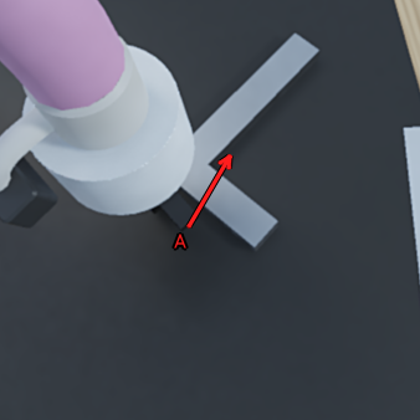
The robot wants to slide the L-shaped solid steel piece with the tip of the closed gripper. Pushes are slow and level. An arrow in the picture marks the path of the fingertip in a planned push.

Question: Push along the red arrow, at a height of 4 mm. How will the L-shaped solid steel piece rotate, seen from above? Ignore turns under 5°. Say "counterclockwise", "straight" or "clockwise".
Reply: straight
